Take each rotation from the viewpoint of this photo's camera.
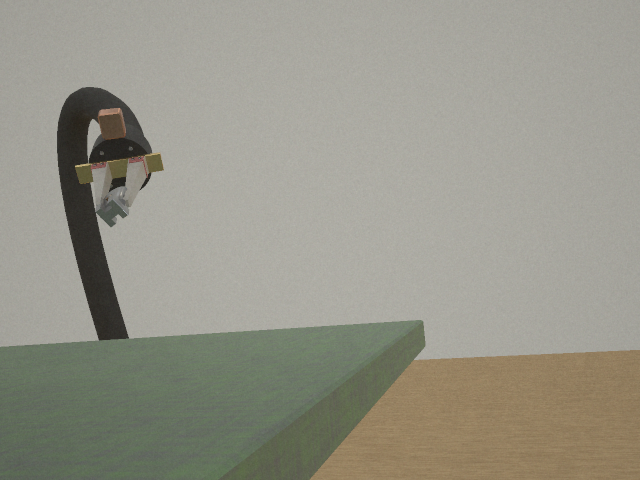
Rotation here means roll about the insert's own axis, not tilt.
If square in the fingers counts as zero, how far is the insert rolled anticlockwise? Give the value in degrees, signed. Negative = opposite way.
28

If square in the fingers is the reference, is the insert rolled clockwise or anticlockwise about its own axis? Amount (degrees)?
Anticlockwise, 28°
